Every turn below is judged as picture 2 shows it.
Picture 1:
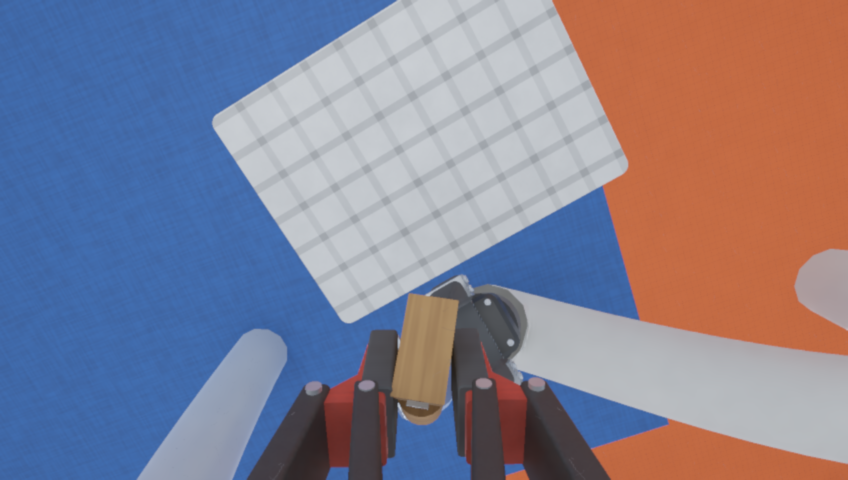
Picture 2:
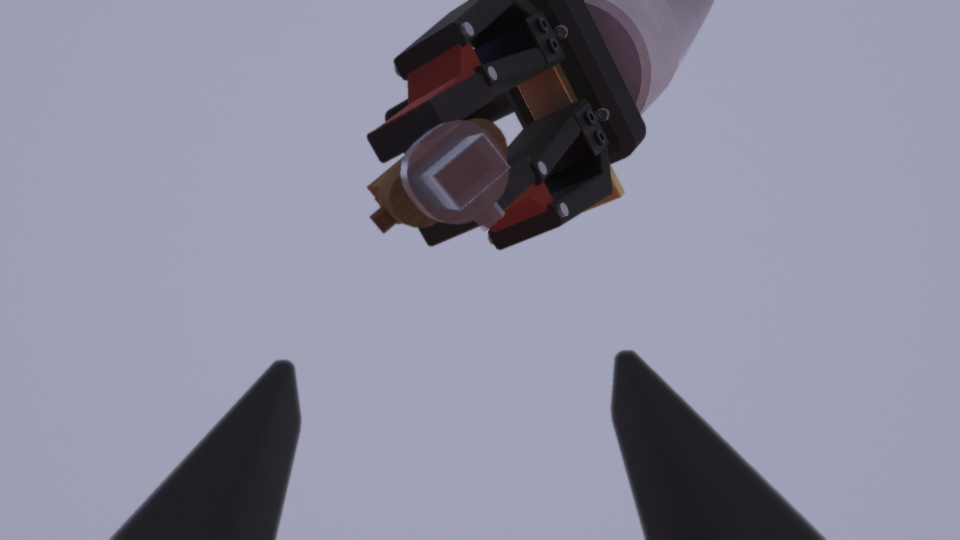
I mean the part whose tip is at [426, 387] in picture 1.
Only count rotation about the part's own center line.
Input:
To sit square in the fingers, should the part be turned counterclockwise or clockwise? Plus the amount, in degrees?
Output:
10.0° clockwise
